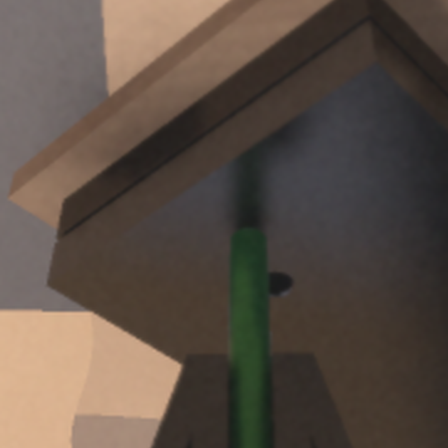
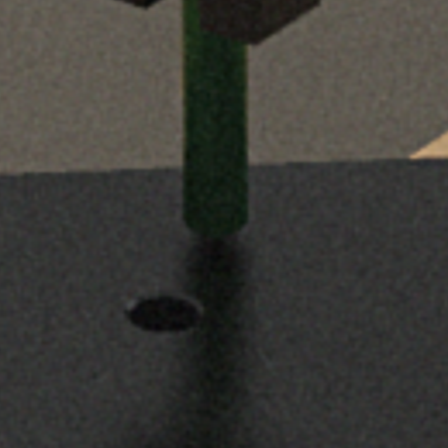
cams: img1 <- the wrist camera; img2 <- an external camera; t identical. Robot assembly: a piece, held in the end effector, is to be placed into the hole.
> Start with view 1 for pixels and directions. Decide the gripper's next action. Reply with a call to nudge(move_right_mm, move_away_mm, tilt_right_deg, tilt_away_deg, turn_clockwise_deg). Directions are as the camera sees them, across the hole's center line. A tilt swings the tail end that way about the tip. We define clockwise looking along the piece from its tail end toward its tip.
nudge(3.1, 10.1, 0, -2, 0)
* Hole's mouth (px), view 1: [274, 284]
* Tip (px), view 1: [248, 236]
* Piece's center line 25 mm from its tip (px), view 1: [250, 428]
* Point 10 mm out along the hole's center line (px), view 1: [276, 350]
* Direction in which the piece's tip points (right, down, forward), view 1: [0.01, -0.73, 0.68]
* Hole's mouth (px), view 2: [164, 312]
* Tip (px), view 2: [216, 226]
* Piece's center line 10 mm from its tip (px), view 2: [215, 98]
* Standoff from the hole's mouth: 1 mm
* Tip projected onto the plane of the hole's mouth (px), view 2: [215, 236]
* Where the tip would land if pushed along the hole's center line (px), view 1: [248, 231]

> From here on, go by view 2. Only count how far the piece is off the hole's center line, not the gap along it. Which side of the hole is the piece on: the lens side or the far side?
the far side
